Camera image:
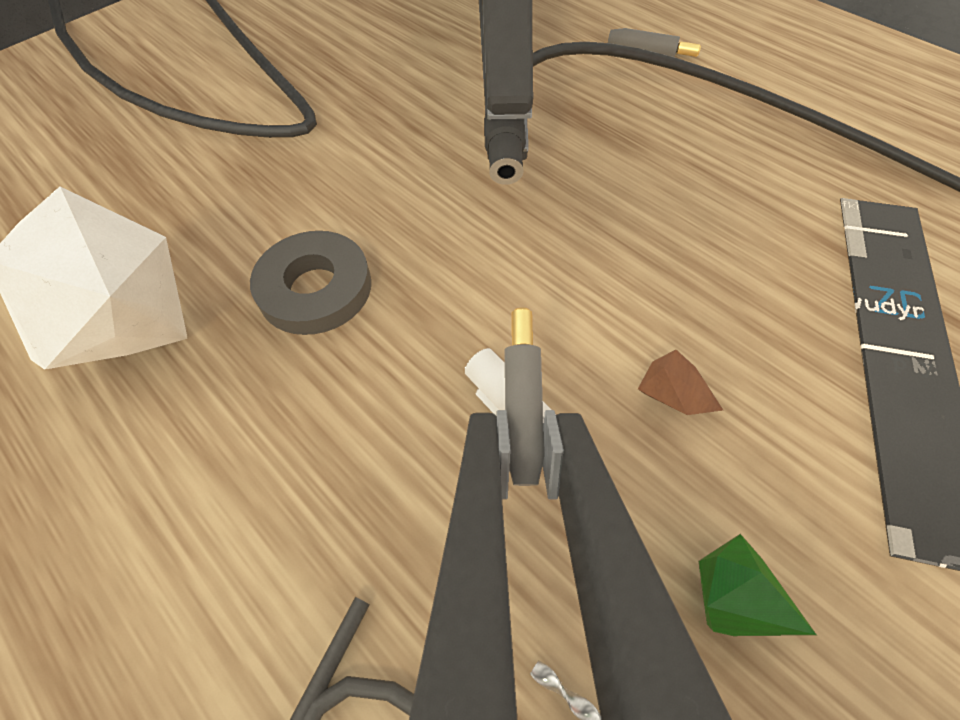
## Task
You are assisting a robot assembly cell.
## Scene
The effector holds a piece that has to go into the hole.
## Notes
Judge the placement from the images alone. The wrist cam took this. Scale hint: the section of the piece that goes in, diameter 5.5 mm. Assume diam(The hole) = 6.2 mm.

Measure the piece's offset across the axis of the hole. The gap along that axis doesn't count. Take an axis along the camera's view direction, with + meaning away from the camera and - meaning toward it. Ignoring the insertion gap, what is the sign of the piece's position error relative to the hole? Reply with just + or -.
-
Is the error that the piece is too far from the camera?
No
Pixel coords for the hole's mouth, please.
(506, 171)
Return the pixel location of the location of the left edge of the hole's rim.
(497, 172)
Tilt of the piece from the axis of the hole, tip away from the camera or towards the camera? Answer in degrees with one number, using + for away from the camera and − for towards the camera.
-12
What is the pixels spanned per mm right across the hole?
3.0
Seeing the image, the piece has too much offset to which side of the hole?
The right
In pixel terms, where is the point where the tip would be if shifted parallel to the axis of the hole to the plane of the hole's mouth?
(513, 147)
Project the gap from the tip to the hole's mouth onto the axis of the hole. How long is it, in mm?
61 mm
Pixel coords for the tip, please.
(521, 310)
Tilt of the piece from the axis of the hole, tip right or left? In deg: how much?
Right, 1°
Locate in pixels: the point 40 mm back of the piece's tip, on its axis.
(525, 463)
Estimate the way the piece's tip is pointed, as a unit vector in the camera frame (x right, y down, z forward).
[0.00, -0.96, 0.28]
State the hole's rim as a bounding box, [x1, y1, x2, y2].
[497, 164, 515, 178]
